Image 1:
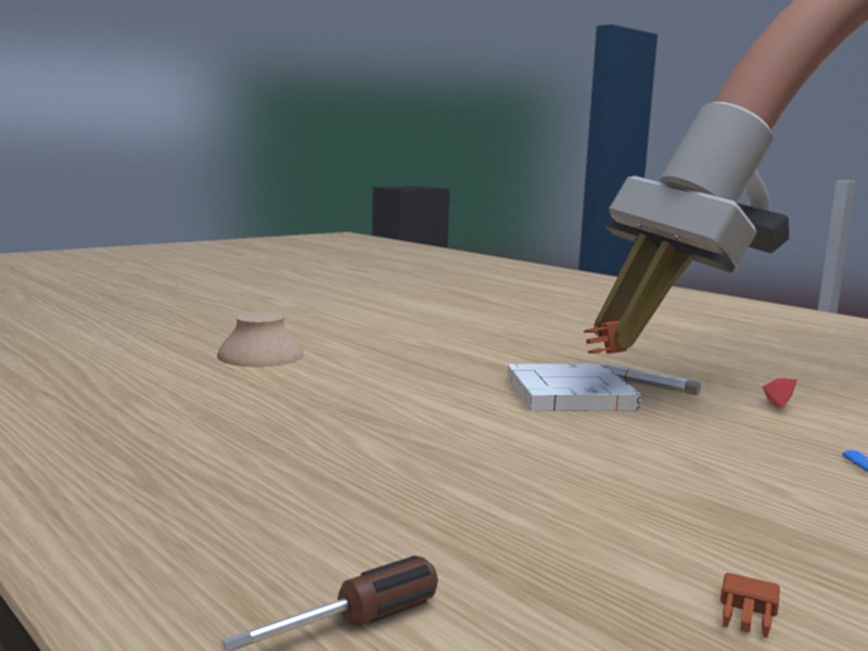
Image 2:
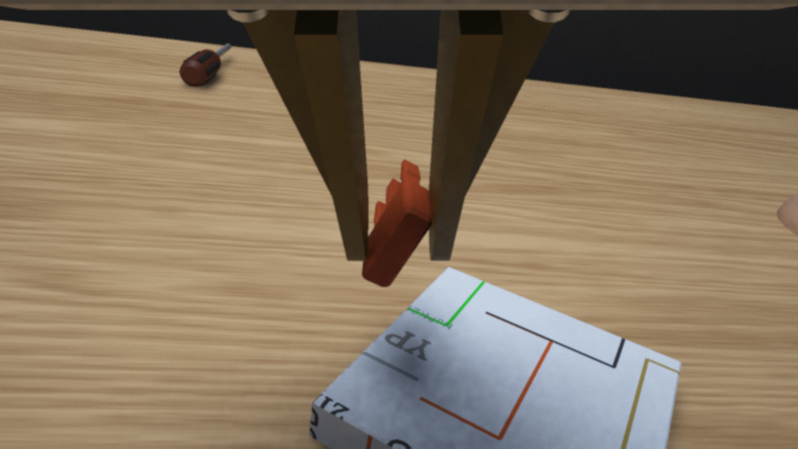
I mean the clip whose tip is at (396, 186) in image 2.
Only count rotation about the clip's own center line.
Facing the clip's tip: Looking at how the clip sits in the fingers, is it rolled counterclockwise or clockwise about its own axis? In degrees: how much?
Counterclockwise, 30°

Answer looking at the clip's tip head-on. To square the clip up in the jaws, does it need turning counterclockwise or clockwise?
Clockwise

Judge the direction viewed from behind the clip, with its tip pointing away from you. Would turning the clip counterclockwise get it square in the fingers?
Yes
